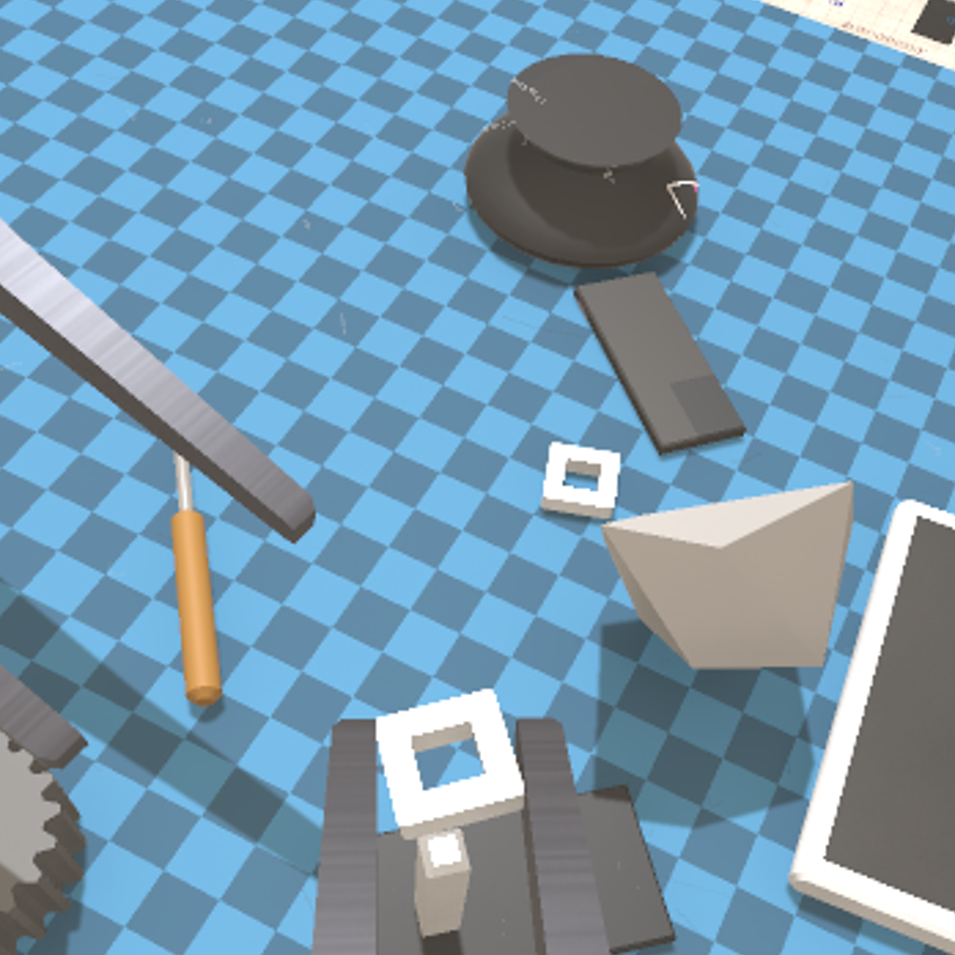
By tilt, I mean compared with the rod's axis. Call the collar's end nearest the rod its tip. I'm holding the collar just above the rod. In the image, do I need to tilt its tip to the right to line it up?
No
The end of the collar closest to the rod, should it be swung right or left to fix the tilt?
It should be swung left.
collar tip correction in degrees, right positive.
-9
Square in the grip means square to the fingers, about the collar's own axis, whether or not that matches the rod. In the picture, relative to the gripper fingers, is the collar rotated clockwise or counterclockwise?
It's rotated counterclockwise.
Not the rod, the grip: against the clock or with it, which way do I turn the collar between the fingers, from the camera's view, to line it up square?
with
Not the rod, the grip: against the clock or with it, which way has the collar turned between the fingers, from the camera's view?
against
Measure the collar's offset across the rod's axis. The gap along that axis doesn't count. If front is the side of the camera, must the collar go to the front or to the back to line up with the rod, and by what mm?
To the front, 2.0 mm.
